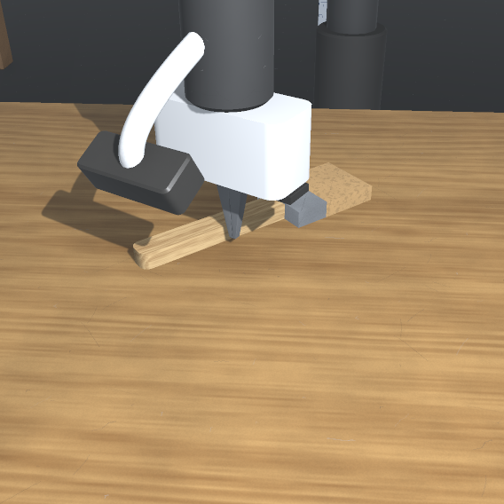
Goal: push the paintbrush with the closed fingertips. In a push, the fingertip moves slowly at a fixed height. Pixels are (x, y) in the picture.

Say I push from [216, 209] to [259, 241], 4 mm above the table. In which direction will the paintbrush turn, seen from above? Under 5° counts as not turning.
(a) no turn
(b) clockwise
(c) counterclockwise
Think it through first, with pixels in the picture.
In the picture, it goes mostly right.
The center of mass is at [276, 206].
The push's line passes below the center of mass.
Pushing right, below the center of mass, turns it counterclockwise.
Answer: c
